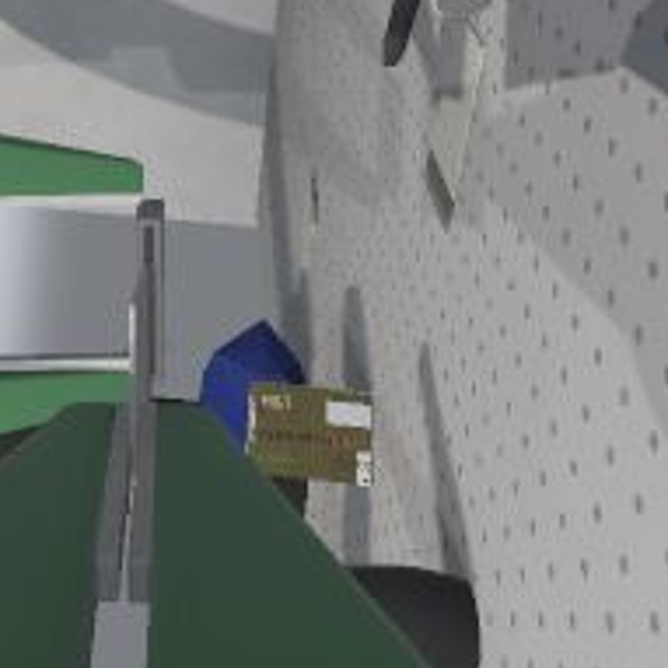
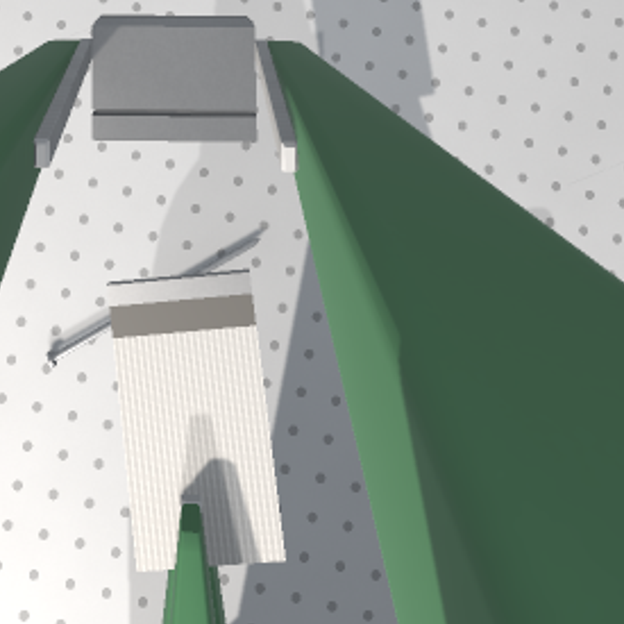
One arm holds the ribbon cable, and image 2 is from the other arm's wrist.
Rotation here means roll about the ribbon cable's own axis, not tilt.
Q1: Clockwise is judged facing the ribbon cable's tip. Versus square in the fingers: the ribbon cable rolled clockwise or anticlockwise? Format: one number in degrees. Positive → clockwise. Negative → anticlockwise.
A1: 0
